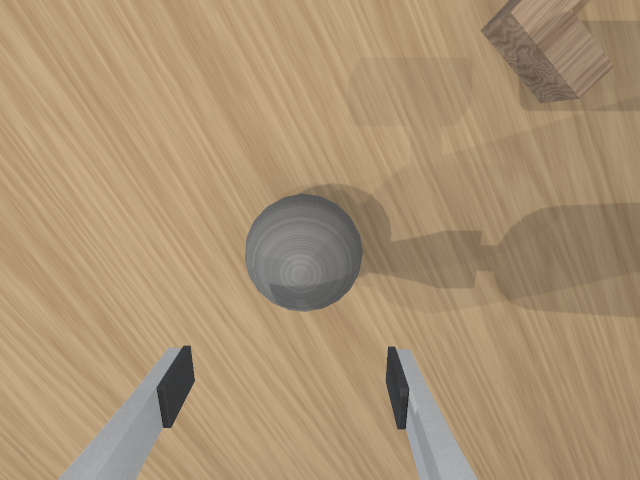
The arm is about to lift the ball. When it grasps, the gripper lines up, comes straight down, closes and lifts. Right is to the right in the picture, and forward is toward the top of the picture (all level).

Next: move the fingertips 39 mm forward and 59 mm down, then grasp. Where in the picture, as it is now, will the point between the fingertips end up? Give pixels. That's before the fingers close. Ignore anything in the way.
(299, 202)

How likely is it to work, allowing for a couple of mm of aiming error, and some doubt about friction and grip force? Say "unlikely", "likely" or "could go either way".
unlikely

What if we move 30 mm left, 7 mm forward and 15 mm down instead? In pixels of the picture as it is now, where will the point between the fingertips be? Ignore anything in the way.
(207, 318)

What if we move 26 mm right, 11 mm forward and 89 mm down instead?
(351, 242)

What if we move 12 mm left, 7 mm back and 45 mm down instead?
(271, 311)

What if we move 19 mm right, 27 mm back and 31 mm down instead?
(344, 372)

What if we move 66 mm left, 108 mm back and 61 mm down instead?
(187, 457)

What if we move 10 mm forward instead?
(288, 334)

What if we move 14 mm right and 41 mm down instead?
(330, 301)

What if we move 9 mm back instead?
(290, 386)
